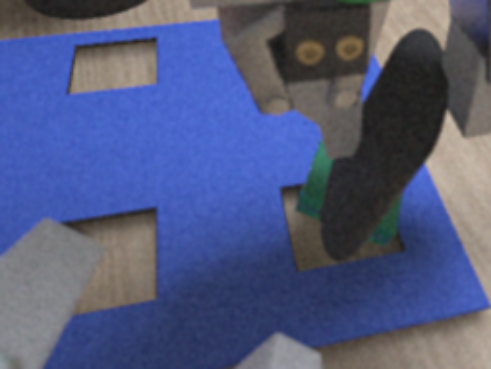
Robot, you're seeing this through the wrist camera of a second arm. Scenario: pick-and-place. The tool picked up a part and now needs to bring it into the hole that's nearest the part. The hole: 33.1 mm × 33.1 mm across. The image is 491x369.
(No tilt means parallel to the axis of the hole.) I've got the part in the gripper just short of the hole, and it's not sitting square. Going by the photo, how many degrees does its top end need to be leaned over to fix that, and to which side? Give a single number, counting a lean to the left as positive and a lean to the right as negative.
19.0°

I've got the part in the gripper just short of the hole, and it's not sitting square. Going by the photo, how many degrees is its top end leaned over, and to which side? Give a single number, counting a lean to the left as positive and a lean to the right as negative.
-19.0°

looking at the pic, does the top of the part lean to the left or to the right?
right

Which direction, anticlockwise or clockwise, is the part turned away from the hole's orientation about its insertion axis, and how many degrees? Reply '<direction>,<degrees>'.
clockwise,25.8

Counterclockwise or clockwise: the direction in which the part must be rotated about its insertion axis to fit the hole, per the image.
counterclockwise

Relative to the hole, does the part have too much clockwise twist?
Yes.

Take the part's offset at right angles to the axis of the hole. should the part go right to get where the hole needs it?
no

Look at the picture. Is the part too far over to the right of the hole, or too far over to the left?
right

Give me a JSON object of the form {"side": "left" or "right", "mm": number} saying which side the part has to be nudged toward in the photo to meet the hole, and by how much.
{"side": "left", "mm": 3}

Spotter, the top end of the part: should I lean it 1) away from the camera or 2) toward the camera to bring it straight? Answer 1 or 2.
1

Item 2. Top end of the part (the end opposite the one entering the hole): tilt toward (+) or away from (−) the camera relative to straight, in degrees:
4.0°

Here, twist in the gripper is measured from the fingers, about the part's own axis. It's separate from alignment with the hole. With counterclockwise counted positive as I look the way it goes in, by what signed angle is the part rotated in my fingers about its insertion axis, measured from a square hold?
-27.1°

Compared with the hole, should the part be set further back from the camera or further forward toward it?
Further forward
